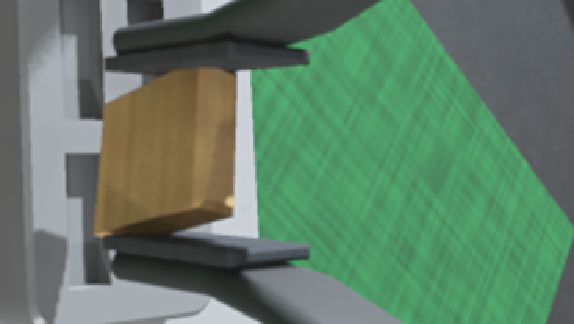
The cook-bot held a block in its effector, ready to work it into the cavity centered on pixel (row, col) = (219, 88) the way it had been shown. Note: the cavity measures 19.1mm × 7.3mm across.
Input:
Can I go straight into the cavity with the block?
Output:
No. Tilt the block's rear end 9.4° down in the image, pivoting on its leading end. Turn it 14.4° counterclockwise, as seen from its rear end. Shift the block 6 mm down in the image and 2 mm away from the camera. Then guide it straight in.
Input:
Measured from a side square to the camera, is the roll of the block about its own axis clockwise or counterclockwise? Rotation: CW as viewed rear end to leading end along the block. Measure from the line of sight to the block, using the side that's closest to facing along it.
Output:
clockwise
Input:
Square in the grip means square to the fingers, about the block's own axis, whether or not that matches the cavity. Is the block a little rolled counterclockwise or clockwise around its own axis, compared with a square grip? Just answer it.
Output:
clockwise
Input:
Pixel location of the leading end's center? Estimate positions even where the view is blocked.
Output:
(114, 174)
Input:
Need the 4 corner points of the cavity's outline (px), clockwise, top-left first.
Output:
(64, 152), (106, 152), (111, 285), (69, 290)
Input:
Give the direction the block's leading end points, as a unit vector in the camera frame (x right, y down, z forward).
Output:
[-0.60, 0.24, 0.77]
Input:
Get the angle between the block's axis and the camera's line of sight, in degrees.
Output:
37.7°
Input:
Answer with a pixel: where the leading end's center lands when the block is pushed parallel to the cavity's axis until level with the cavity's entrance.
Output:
(74, 178)
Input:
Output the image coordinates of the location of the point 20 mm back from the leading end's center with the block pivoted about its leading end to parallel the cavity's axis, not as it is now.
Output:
(216, 165)
